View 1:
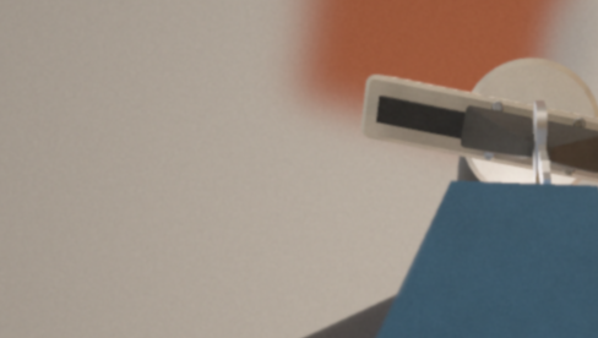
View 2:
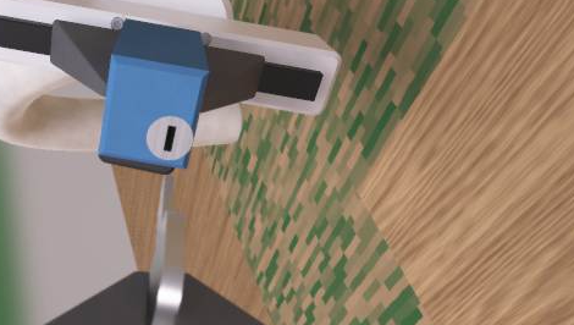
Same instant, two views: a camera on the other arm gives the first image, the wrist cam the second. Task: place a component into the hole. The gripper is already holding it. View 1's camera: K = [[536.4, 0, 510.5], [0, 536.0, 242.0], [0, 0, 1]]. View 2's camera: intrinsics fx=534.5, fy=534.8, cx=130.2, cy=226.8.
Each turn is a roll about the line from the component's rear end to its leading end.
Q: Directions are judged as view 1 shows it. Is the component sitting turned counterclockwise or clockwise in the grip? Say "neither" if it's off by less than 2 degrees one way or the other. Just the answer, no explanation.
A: counterclockwise
